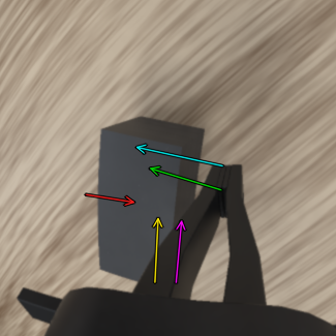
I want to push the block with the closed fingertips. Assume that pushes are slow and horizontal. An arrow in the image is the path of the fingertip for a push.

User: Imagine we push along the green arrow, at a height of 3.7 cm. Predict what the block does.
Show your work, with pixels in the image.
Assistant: The push goes from [221, 189] to [150, 168].
In the image, it goes mostly left.
The center of mass is at [150, 199]. Projected to the push's height, it's at [144, 205].
The push's line passes above the center of mass.
Pushing left, above the center of mass, turns it counterclockwise.
Answer: It slides, and turns counterclockwise by about 30° (seen from above).
